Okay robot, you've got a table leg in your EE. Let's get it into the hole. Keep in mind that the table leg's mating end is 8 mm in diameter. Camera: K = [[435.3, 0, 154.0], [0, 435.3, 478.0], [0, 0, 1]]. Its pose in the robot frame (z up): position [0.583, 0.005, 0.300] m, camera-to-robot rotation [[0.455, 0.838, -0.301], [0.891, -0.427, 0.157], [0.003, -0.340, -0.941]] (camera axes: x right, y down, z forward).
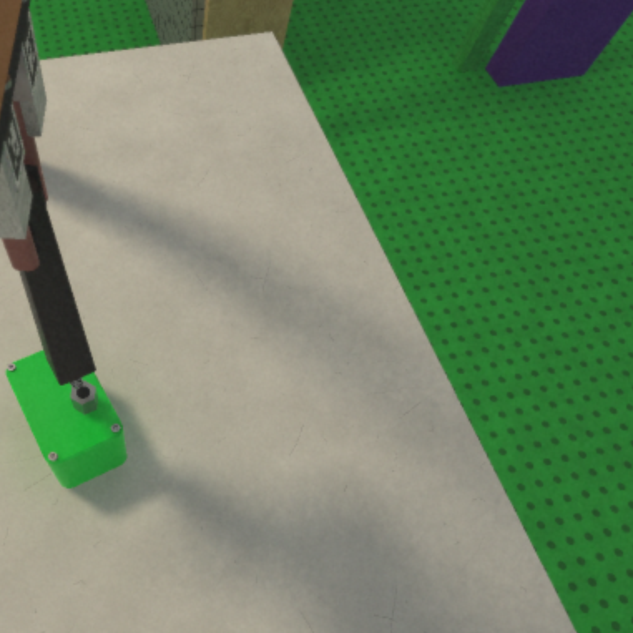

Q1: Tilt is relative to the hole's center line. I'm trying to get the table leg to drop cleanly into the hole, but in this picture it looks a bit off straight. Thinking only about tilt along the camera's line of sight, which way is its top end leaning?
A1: Away from the camera

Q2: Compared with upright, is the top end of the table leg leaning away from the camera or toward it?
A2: away

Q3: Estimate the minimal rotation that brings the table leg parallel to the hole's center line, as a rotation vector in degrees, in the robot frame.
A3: [0, 4, 0]

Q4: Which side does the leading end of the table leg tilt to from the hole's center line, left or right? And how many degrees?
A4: 0 degrees

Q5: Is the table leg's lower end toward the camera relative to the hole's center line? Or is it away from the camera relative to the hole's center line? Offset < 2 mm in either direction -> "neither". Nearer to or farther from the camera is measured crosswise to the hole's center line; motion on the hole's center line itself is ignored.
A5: neither

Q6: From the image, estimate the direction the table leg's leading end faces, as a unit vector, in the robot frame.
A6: [0.06, -0.01, -1.00]

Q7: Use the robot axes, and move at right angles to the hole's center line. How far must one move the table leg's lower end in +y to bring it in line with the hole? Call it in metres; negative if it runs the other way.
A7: 0.002

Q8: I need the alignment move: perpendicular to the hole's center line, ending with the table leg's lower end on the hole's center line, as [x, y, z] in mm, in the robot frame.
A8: [-0.1, 2.1, 0.0]
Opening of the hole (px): (83, 392)
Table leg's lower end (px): (76, 383)
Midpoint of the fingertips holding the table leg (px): (30, 229)
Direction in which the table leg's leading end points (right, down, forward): [0.02, 0.40, 0.92]
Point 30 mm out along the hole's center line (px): (75, 364)
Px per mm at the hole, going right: 1.6
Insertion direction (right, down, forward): [0.00, 0.34, 0.94]
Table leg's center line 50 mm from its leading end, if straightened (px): (60, 327)
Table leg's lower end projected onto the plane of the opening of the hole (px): (80, 393)
